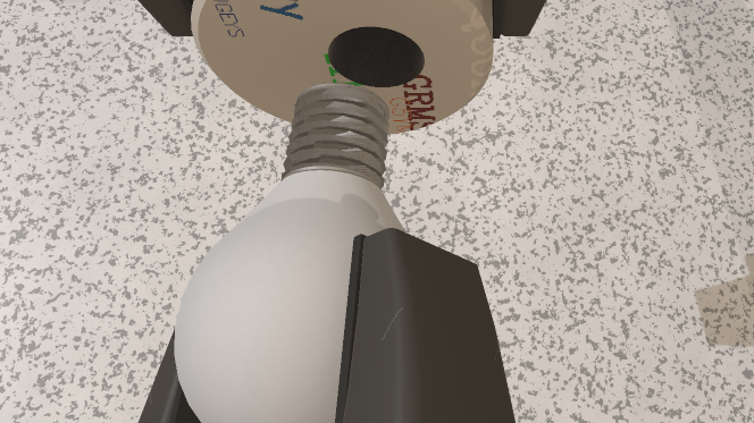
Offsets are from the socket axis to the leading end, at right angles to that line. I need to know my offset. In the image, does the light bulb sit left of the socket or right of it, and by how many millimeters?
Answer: Left of it, 4.9 mm
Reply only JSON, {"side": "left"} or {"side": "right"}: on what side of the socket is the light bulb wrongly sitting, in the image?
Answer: {"side": "left"}
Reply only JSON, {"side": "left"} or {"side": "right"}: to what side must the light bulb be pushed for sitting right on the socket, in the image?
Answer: {"side": "right"}
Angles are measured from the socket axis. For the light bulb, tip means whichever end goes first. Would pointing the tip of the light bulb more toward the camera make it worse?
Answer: Yes
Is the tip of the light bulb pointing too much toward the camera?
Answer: Yes
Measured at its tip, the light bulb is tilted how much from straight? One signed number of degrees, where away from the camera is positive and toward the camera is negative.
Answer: -2°
